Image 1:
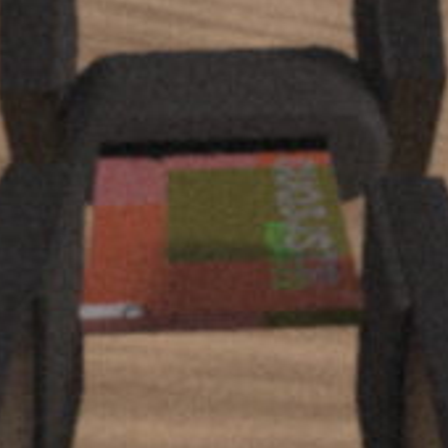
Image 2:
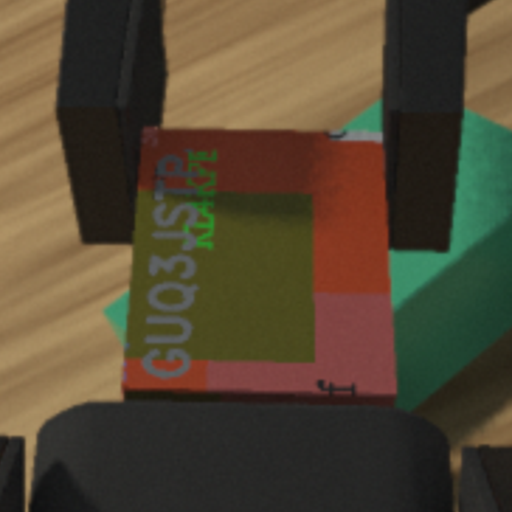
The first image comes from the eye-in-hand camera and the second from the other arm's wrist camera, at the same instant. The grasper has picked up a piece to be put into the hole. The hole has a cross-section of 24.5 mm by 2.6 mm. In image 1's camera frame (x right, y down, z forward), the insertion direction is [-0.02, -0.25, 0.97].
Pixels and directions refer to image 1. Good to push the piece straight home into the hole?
Yes. It's lined up and straight, so slide it straight in.

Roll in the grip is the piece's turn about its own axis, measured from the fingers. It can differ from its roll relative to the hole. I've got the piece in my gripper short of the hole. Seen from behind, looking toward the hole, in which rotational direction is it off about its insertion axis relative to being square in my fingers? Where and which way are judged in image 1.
Counter-clockwise

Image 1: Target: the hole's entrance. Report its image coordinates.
(211, 152)

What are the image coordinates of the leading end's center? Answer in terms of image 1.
(213, 164)

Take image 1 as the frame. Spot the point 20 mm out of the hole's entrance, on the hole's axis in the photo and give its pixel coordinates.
(217, 238)

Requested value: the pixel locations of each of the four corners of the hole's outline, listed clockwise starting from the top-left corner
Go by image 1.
(96, 145), (326, 137), (326, 159), (97, 167)

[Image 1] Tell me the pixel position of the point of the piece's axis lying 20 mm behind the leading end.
(219, 254)

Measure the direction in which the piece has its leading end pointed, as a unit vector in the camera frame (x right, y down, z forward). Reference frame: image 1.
[-0.02, -0.25, 0.97]

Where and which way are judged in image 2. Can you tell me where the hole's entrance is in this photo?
(259, 430)

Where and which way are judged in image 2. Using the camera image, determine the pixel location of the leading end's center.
(258, 399)

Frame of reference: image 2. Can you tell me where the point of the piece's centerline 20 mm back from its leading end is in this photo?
(261, 225)

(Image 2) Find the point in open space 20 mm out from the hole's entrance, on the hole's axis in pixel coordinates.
(261, 251)

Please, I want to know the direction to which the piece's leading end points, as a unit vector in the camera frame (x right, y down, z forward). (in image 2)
[-0.03, 0.75, -0.67]

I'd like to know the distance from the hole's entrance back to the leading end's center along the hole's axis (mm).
3

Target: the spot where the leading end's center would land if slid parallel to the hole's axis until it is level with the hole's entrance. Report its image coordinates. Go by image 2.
(258, 430)

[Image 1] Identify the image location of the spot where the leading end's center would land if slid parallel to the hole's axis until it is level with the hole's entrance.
(213, 152)

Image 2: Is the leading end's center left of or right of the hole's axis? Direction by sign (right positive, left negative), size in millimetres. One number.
0
